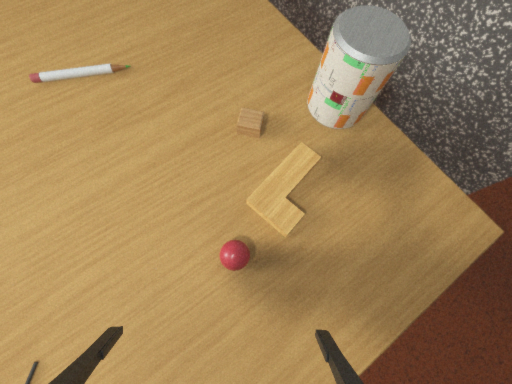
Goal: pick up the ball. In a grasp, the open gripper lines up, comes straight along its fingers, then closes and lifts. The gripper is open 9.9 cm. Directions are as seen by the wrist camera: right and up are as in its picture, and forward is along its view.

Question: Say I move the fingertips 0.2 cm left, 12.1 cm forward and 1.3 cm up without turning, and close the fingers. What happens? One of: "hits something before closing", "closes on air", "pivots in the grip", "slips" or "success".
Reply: success

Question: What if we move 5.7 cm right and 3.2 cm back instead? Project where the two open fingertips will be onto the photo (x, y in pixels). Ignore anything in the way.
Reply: (227, 371) and (472, 374)

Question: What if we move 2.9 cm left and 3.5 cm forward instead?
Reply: (106, 301) and (259, 304)

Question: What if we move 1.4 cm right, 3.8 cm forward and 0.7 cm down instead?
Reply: (173, 309) and (322, 311)

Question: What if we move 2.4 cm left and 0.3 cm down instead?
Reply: (77, 335) and (270, 338)

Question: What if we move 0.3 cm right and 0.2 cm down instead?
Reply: (129, 333) and (320, 336)

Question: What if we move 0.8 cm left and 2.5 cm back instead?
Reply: (73, 361) and (310, 364)

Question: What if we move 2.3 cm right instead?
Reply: (167, 329) and (358, 332)
